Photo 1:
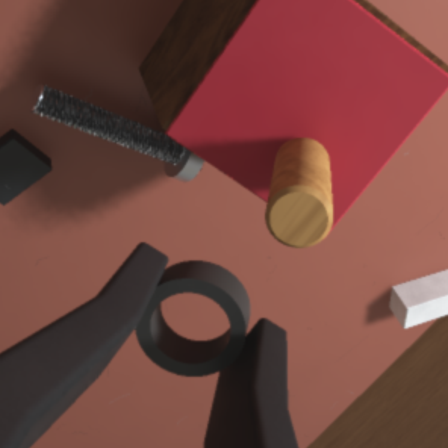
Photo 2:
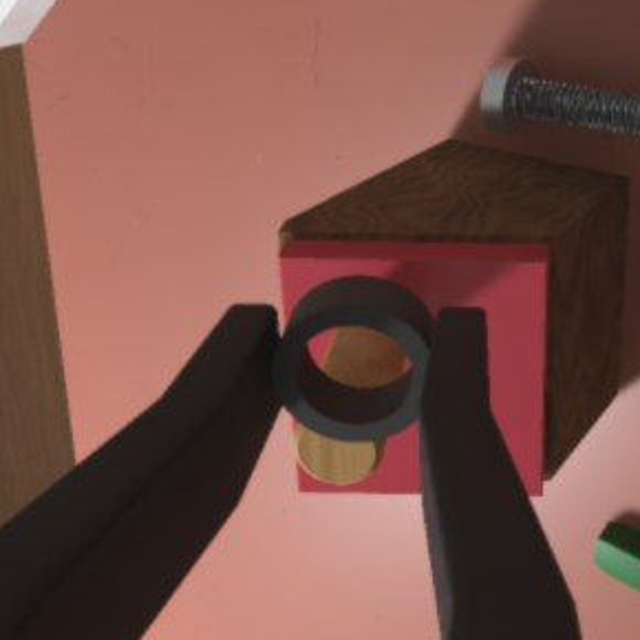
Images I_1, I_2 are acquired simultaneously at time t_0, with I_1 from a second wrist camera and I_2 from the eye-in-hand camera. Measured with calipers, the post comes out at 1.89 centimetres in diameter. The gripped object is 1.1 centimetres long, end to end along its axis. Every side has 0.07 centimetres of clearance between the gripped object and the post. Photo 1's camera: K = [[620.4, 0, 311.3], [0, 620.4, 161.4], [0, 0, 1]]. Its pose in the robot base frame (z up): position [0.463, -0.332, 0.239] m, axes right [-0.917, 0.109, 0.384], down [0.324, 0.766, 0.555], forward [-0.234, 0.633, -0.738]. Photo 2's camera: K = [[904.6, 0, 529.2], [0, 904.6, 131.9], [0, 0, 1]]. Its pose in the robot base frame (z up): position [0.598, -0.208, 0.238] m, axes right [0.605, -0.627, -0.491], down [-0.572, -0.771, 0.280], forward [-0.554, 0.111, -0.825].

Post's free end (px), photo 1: (299, 219)
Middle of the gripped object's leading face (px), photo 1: (198, 307)
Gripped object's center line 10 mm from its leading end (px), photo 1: (190, 327)
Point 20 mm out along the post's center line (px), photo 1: (296, 252)
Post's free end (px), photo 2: (336, 451)
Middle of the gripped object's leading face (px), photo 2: (363, 341)
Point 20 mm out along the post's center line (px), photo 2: (314, 522)
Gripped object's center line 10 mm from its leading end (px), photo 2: (354, 374)
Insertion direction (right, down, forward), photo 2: [0.01, -0.33, 0.94]
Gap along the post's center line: 10.5 mm
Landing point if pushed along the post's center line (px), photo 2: (372, 312)
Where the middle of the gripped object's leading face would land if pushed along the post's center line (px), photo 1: (205, 287)
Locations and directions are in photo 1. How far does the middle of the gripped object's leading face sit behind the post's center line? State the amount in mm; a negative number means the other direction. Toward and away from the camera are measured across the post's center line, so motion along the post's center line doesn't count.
+26.6
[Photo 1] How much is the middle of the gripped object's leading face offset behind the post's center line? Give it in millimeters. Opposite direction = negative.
+26.6
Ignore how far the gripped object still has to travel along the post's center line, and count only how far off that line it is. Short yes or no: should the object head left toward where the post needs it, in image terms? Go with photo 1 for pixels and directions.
No
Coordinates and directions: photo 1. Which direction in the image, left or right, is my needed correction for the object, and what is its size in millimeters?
Right, 21.7 mm
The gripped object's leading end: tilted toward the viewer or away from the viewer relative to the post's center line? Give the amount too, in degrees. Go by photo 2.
Toward, 1°
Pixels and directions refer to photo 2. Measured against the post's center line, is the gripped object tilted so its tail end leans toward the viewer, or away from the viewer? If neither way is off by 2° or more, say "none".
none
